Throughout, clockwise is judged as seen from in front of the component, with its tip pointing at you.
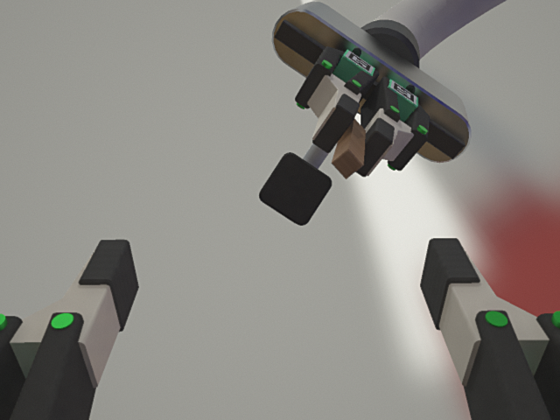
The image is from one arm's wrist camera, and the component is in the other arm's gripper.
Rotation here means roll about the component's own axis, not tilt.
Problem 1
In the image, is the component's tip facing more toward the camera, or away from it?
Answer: Toward
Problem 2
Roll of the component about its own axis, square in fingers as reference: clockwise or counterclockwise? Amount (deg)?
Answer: 14.3° clockwise
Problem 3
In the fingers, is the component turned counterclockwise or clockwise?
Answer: Clockwise
